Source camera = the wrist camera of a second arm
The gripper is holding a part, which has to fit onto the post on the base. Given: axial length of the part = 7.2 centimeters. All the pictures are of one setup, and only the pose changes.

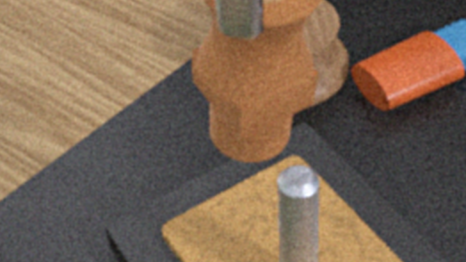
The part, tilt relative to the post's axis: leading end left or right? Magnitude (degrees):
Left, 5 degrees

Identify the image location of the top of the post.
(298, 176)

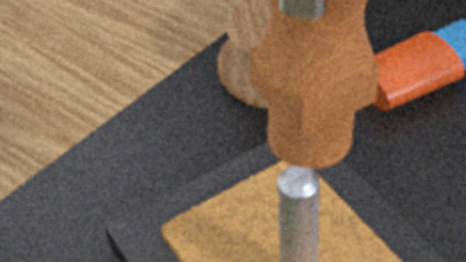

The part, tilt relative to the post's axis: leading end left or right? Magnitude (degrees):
Left, 2 degrees

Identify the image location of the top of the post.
(298, 176)

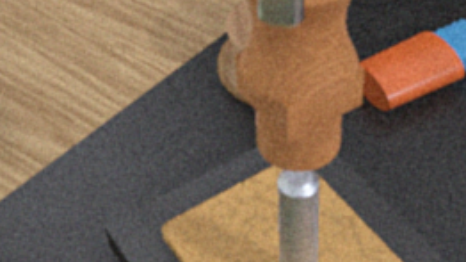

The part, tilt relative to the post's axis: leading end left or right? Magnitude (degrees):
0 degrees

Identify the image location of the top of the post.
(298, 176)

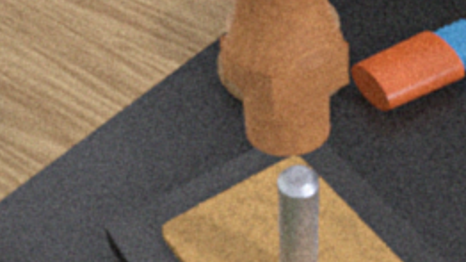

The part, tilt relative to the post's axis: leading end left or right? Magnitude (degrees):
Right, 2 degrees

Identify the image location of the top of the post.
(298, 176)

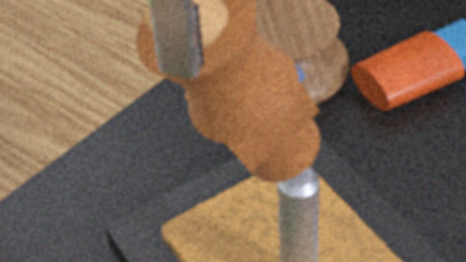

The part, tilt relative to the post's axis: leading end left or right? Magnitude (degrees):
Right, 19 degrees

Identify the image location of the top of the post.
(298, 176)

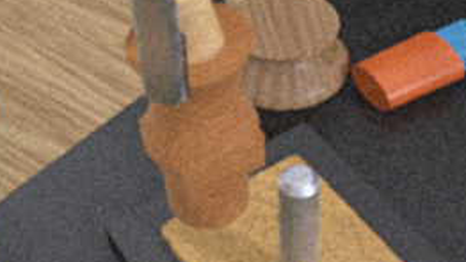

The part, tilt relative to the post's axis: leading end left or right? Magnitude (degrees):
Right, 1 degree

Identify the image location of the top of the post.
(298, 176)

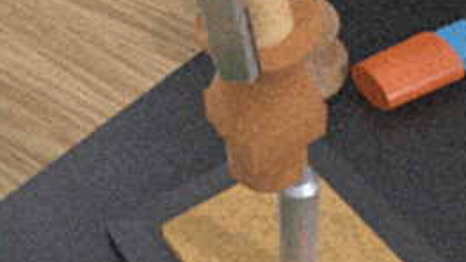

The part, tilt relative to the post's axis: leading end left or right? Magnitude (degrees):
Right, 1 degree

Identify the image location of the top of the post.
(298, 176)

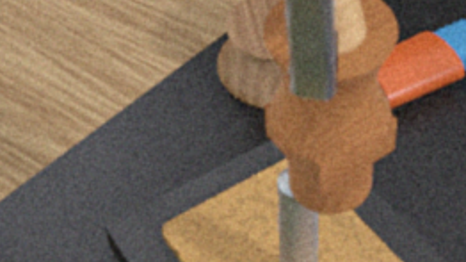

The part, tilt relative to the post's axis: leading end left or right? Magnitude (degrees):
Right, 1 degree

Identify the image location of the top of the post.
(298, 176)
